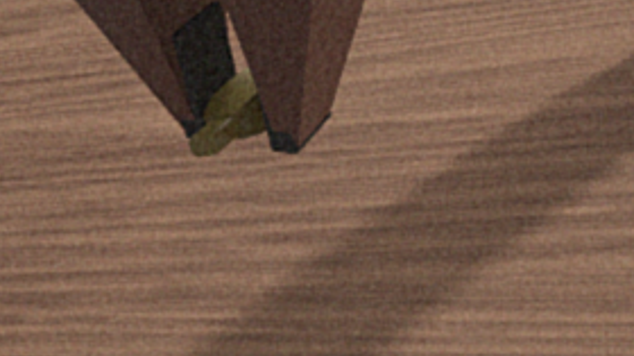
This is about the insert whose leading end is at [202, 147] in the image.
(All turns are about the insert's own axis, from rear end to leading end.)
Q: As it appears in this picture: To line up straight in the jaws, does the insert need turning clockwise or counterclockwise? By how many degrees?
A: clockwise, 14°
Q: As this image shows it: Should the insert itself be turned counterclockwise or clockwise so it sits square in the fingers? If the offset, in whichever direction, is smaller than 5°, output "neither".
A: clockwise
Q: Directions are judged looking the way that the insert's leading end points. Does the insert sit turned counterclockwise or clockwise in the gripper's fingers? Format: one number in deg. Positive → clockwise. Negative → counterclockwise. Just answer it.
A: 14
